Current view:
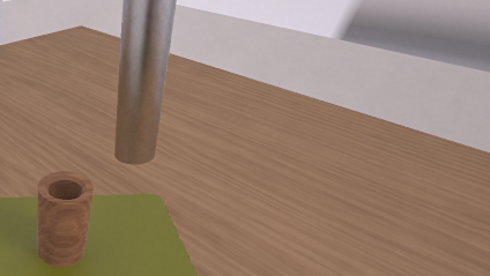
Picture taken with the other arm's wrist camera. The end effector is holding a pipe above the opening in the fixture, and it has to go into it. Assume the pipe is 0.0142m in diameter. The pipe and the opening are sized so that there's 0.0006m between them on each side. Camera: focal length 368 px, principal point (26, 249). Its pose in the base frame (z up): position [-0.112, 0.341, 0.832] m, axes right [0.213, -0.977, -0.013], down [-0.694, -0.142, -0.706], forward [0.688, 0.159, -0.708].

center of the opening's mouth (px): (65, 187)
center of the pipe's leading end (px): (134, 154)
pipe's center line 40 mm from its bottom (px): (146, 29)
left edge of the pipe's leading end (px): (114, 154)
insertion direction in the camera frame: [0.01, 0.71, 0.71]
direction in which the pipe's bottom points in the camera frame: [0.11, 0.72, 0.68]
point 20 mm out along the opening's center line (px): (68, 145)
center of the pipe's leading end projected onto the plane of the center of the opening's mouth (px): (122, 207)
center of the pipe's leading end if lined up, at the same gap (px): (69, 134)
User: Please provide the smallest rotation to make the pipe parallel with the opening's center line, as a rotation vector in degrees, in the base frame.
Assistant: [6, 0, 0]
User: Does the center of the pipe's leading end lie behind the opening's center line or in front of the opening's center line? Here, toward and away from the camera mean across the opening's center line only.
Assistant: in front
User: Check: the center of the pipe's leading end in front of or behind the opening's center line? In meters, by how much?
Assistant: in front, 0.010 m
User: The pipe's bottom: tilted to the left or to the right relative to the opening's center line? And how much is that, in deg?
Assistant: right, 6°
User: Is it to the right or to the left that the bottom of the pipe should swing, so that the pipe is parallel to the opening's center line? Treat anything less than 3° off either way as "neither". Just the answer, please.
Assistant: left
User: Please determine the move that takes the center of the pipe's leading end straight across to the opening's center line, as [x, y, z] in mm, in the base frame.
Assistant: [9.8, 24.9, 0.0]
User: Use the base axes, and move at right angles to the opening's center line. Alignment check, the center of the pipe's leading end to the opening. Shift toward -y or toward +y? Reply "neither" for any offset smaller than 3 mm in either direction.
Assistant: +y
